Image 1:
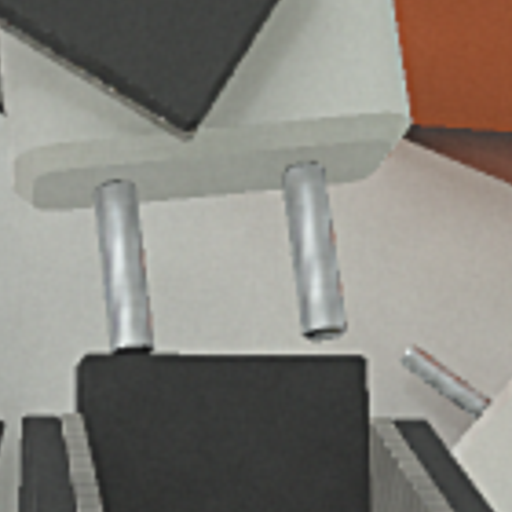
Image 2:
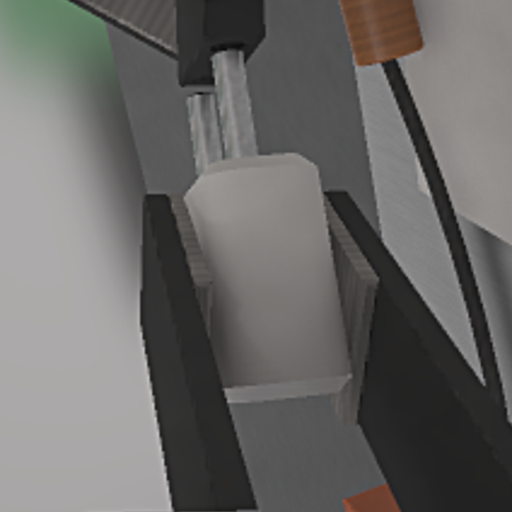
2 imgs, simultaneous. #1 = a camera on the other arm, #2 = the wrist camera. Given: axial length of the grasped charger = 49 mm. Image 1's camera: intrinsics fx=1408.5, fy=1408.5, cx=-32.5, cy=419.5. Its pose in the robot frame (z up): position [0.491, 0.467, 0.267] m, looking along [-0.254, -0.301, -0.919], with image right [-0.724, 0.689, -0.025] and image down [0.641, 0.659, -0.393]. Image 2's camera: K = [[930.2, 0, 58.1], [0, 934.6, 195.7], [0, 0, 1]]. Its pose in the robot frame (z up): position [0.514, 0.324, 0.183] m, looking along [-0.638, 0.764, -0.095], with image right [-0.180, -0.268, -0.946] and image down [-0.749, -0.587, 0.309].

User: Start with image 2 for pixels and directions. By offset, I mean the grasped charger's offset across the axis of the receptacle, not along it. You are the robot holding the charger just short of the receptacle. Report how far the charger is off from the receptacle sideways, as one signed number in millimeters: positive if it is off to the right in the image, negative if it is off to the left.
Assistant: -1 mm
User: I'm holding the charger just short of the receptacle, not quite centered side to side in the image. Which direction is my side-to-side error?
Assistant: Leftward.
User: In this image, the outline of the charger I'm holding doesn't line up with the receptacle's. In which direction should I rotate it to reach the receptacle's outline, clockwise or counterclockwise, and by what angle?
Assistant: Counterclockwise, 3°.
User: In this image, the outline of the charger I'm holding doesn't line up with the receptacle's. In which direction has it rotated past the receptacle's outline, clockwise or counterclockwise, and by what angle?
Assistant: Clockwise, 3°.
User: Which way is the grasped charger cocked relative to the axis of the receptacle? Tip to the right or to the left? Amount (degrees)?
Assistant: 6° left
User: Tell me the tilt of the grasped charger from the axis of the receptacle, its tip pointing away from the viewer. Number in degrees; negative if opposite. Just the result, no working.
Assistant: 4
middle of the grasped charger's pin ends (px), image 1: (229, 346)
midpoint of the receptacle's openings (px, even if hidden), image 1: (217, 359)
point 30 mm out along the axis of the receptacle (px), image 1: (214, 66)
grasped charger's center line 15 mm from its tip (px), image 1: (211, 201)
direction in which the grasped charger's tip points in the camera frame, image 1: [0.09, 0.98, -0.18]
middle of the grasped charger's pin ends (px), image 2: (212, 75)
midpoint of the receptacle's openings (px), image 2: (217, 65)
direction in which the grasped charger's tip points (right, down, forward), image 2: [-0.10, -0.97, 0.21]
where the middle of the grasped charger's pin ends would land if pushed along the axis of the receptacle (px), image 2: (211, 67)
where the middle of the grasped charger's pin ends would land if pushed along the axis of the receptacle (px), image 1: (229, 358)
